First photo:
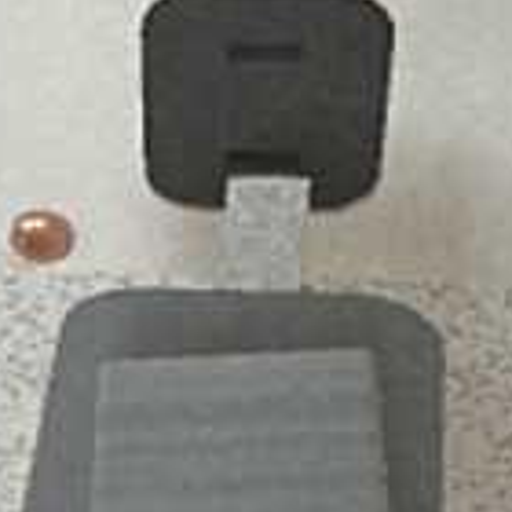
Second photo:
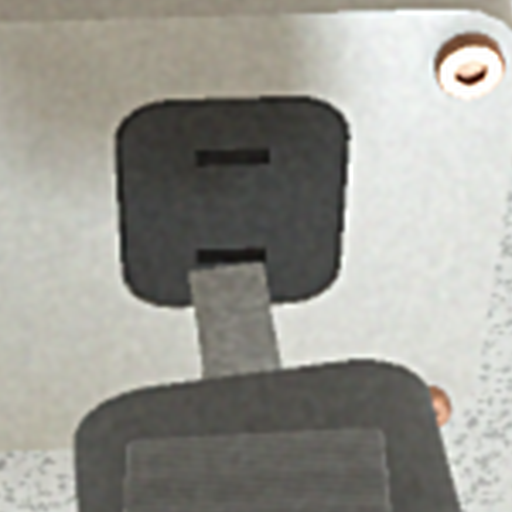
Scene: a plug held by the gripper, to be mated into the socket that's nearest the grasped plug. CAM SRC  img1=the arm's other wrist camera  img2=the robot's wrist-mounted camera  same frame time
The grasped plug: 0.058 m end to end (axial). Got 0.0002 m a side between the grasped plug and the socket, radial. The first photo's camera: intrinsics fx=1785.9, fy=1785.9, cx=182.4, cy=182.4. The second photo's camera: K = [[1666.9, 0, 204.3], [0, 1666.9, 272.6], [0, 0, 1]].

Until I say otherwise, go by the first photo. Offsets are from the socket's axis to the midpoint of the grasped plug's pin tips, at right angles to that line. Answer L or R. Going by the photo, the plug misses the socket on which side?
R
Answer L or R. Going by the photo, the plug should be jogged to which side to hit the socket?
L
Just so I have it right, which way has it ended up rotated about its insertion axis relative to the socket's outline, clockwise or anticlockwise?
Anticlockwise
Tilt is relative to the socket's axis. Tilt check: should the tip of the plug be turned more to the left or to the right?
left
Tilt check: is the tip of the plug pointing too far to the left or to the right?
right
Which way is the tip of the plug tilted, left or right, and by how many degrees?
Right, 4 degrees
